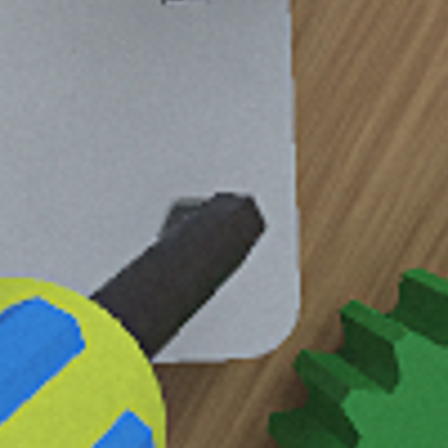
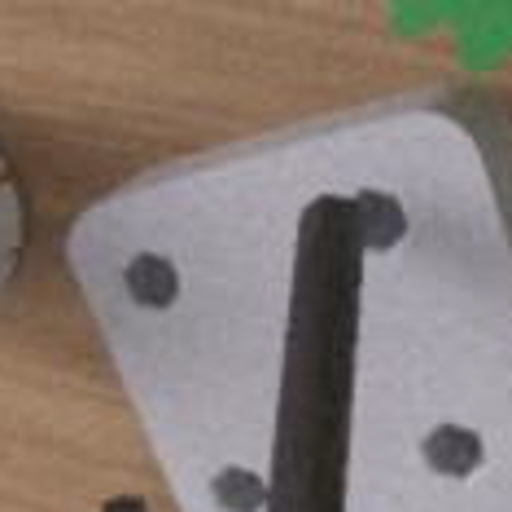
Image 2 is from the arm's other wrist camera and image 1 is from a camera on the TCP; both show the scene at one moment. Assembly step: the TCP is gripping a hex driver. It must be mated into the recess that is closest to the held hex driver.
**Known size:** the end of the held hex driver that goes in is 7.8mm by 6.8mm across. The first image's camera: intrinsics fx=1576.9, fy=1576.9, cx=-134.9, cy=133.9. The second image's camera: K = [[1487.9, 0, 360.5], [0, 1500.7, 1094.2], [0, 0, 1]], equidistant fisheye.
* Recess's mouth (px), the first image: (194, 234)
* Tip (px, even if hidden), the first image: (234, 221)
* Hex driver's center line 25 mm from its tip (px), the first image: (178, 274)
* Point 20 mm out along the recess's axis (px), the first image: (229, 258)
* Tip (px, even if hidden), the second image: (333, 214)
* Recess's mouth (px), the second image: (374, 222)
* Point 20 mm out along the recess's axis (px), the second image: (322, 276)
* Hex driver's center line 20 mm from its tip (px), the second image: (322, 328)
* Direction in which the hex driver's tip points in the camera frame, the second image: [0.05, -0.95, 0.29]
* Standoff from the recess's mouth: 6.0 mm
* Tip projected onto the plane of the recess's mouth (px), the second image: (348, 200)
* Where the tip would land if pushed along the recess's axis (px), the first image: (223, 216)
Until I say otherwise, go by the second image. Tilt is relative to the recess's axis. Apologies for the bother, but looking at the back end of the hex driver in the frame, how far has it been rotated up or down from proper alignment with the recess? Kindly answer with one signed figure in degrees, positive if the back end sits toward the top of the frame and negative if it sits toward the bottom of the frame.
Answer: -21°
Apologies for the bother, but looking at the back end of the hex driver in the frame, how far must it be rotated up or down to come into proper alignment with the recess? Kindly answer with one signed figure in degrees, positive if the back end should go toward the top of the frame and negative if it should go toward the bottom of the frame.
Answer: +21°
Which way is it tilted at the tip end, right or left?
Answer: left
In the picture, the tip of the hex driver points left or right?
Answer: left
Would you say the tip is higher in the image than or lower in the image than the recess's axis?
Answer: Higher
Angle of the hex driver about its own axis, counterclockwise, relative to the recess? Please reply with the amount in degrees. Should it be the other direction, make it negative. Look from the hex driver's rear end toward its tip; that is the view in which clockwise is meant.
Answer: -4
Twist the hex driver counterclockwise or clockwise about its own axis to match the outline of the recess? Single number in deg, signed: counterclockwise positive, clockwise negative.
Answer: 4
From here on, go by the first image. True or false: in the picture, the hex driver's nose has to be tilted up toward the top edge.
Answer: False
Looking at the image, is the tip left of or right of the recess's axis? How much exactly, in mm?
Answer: 3.4 mm right
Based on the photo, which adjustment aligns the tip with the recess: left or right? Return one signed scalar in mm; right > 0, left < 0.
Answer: -3.4
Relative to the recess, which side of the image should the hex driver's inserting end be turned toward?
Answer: Left
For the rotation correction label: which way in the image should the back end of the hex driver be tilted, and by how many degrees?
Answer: Right, 24°
